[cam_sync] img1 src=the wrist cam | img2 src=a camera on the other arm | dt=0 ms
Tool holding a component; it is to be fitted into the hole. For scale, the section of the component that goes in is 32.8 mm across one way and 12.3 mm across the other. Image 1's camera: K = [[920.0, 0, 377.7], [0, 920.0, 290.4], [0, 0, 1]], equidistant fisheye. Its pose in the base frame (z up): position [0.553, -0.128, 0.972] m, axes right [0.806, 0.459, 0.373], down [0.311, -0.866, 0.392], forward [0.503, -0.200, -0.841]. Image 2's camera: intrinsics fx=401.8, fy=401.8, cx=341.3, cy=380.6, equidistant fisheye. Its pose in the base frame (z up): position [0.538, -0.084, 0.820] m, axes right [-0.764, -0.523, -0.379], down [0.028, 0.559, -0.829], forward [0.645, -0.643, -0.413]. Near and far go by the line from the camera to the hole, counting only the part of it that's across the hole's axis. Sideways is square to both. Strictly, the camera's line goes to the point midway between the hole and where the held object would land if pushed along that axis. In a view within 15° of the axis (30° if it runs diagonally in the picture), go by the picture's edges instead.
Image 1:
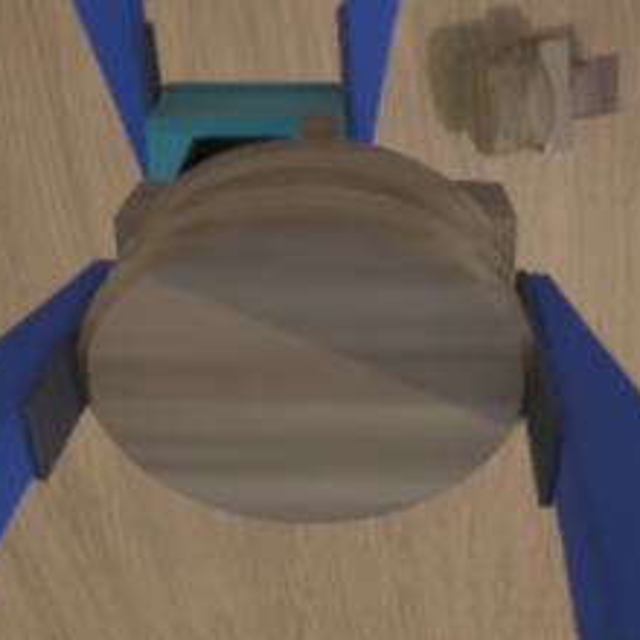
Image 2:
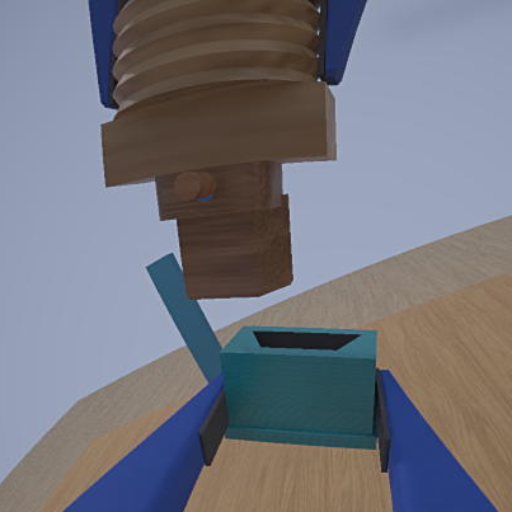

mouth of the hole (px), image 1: (242, 164)
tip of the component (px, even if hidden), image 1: (326, 173)
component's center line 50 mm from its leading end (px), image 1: (314, 278)
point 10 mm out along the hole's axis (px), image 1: (235, 179)
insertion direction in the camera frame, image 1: [0.02, -0.44, 0.90]
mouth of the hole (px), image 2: (302, 340)
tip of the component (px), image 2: (230, 292)
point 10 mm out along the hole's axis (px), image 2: (301, 306)
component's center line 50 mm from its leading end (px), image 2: (215, 107)
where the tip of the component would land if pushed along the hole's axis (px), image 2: (234, 342)
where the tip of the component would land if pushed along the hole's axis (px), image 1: (331, 151)
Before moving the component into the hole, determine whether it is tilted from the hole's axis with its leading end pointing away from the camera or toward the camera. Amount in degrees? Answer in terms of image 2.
0°
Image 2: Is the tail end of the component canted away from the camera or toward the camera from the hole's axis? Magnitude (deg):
0°
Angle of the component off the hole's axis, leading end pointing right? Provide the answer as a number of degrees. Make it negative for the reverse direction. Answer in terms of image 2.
2
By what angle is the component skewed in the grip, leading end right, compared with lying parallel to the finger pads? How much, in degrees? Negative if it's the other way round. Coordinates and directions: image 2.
3
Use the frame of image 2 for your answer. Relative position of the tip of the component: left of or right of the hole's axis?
left
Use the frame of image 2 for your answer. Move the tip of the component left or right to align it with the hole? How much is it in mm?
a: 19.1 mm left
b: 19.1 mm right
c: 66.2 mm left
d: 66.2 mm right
b
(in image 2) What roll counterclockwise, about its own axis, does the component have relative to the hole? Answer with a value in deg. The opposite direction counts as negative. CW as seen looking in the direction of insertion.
0
